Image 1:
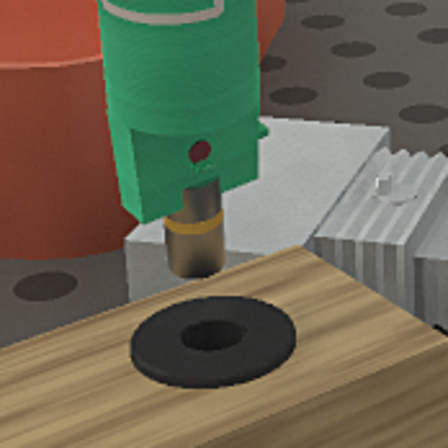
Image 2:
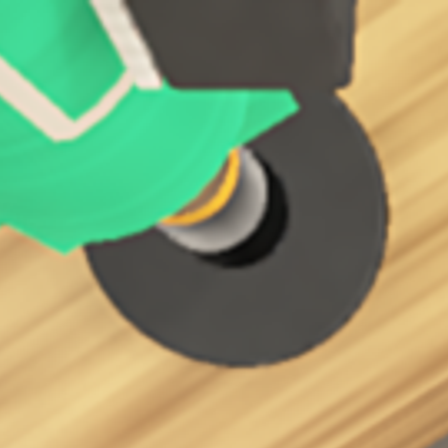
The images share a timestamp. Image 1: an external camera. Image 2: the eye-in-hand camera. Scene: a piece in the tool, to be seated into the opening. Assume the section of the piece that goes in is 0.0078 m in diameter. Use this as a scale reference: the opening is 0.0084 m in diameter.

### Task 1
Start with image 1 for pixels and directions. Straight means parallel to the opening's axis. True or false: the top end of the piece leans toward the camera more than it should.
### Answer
True
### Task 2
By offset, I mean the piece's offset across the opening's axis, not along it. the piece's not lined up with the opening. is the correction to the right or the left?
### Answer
to the right
